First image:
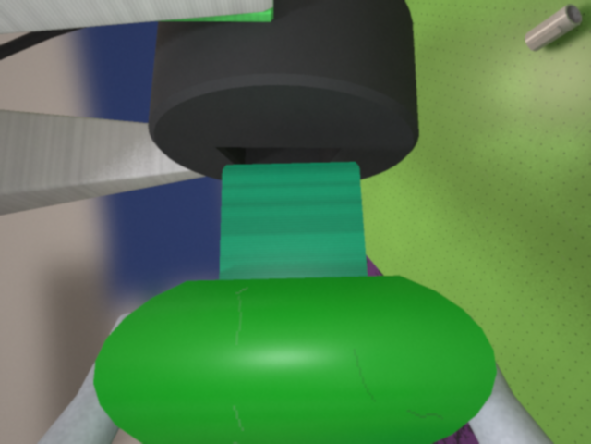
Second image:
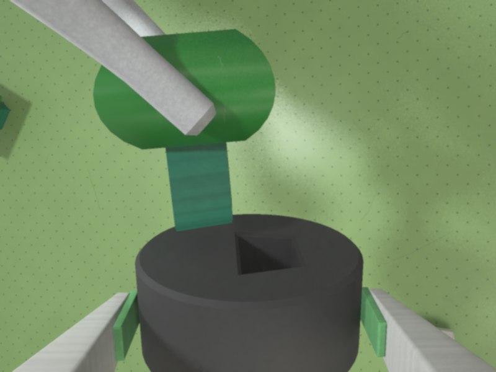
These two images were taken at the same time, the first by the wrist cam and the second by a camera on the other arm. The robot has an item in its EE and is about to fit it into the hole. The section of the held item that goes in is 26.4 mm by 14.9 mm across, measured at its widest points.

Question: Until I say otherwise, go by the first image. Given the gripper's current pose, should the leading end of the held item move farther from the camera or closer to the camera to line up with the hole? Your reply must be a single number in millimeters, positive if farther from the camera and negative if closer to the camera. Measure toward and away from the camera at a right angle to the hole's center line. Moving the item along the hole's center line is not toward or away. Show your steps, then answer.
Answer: The first image: tip at [291, 177], hole at [280, 161]
The second image: tip at [206, 214], hole at [268, 250]
Let g be the gap along the axis, d the offset away from the first image's camera, and s the offset to the right in the first image
s ≈ 2.7 mm
In the first image it looks 3.3 mm out along the axis: 0.94 g + 0.35 d - 0.01 s = 3.3
In the second image it looks -17.4 mm across the axis (right is positive): 1.0 d - 0.05 s = -17.4
Solving: g = 10.0 mm, d = -17.3 mm
Answer: 17.3
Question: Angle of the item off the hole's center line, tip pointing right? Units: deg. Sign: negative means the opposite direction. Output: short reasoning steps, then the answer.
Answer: Tip at [291, 177]
30 mm back along its center line: [294, 323]
If it were straight, that would be at [289, 323]
The difference has a component of 5.5 px right
At about 5.14 px/mm, that's 5.5 / 5.14 = 1.1 mm
Its tail end leans asin(1.1 / 30) = 2° that way, so its tip points left
Answer: -2
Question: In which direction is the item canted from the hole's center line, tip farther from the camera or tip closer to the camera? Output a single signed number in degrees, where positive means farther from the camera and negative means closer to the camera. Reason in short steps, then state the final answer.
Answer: If it were straight, the item would be seen about 72° from end-on
It's seen about 68° from end-on
Its tail end leans 72 - 68 = 4° closer to the camera, so its tip points farther from the camera
Answer: 4
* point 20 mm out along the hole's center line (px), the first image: [278, 236]
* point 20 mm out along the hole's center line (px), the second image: [267, 182]
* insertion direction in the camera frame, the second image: [0.01, 0.96, 0.27]
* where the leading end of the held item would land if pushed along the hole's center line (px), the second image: [207, 247]
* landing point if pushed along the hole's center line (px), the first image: [291, 133]
